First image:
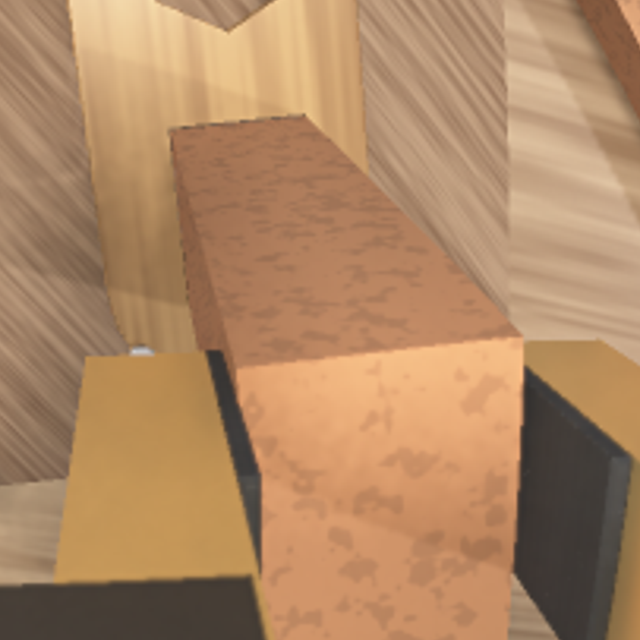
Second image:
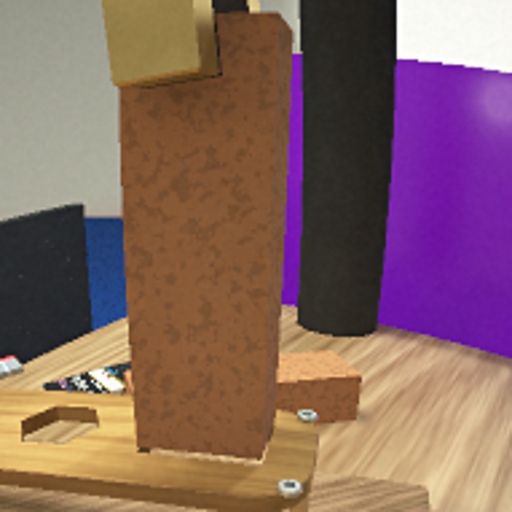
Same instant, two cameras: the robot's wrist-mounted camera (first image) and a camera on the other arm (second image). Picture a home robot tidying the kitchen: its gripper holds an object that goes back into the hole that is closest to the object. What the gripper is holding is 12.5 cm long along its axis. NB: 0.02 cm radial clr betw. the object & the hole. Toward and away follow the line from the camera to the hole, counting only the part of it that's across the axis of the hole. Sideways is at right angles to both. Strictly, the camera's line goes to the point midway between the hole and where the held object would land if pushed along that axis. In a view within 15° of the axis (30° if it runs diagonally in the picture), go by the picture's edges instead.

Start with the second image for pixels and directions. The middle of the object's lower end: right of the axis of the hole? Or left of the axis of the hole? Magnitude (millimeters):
0 mm

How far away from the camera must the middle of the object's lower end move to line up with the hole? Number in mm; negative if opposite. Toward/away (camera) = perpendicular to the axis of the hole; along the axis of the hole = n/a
0

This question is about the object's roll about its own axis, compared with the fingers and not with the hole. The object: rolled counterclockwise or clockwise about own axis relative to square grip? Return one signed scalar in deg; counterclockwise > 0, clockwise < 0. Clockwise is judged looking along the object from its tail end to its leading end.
5

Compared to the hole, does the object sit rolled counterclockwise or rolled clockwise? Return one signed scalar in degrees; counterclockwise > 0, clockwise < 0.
0
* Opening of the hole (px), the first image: (246, 213)
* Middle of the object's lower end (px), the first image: (247, 215)
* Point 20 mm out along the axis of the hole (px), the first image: (258, 239)
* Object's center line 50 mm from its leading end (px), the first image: (282, 292)
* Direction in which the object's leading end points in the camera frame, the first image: [-0.04, -0.44, 0.90]
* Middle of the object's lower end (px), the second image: (208, 432)
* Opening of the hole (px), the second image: (208, 437)
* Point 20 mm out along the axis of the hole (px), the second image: (208, 380)
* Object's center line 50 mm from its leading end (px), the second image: (207, 280)
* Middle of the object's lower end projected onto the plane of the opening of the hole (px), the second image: (208, 437)
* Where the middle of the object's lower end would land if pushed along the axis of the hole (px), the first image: (246, 213)
